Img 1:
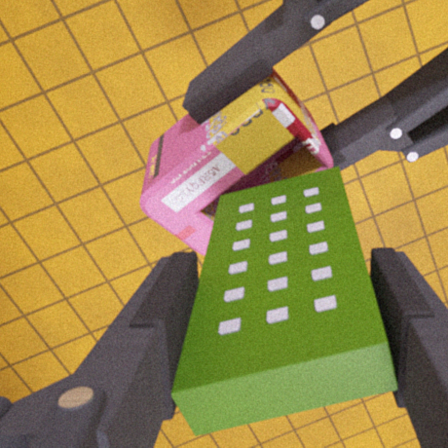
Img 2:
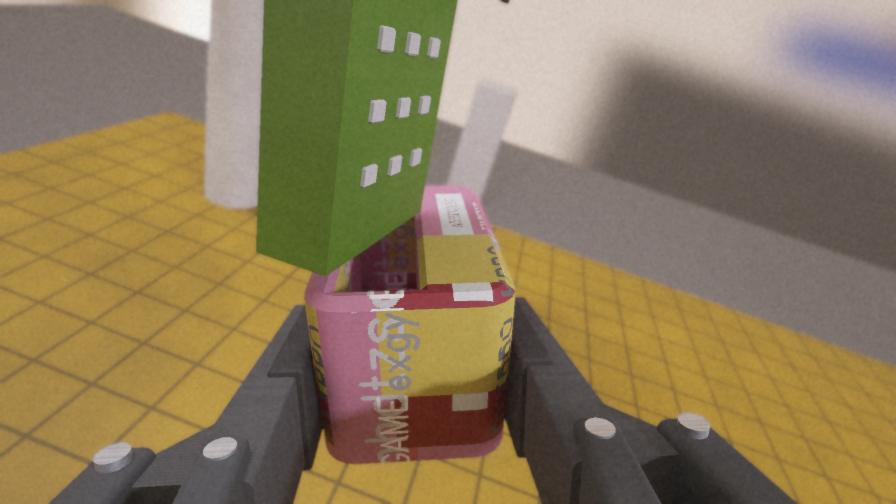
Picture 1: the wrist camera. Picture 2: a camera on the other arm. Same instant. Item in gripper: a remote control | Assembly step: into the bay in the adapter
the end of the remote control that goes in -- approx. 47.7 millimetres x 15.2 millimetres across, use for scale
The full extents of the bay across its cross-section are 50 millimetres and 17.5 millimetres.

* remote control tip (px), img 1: x=284, y=197
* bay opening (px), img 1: x=261, y=190
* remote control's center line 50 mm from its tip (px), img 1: x=285, y=273
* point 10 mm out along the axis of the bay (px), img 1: x=264, y=204
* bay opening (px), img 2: x=381, y=236
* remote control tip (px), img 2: x=352, y=228
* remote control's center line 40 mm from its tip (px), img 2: x=375, y=42
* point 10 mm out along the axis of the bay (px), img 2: x=379, y=198
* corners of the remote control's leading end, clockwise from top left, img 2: x=255, y=253, x=370, y=197, x=420, y=212, x=325, y=277
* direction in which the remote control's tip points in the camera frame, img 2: [-0.19, 0.90, 0.40]
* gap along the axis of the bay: 5 mm
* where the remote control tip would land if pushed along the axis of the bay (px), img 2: x=354, y=247
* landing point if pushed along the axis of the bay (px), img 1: x=282, y=190

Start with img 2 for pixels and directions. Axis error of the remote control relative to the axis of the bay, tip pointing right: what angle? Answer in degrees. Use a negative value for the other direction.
-11

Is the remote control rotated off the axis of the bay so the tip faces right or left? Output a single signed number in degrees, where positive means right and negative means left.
-11

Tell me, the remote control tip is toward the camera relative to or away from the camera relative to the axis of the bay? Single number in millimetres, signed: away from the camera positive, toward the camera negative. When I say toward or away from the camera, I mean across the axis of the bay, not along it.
-6

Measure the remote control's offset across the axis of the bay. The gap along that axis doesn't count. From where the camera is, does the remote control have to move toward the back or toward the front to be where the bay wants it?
back

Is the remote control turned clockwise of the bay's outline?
Yes.

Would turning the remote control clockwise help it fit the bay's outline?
No.

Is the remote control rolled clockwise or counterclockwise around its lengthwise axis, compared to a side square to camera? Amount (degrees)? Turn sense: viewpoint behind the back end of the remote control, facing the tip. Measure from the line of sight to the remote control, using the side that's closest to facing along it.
clockwise, 26°

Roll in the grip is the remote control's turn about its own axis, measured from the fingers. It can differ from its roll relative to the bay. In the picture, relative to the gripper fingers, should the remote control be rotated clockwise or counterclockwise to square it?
It should be rotated clockwise.

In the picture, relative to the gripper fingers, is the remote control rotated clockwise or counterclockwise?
It's rotated counterclockwise.

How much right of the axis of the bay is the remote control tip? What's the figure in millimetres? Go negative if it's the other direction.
-7

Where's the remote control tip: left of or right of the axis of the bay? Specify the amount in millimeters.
left, 7 mm
